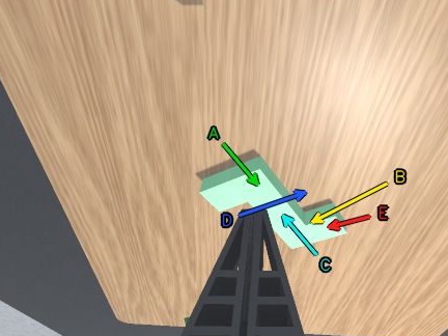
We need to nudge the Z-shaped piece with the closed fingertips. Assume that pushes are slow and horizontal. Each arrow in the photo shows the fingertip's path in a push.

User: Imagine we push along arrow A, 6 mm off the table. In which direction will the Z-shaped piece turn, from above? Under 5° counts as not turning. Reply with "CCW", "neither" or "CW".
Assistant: neither
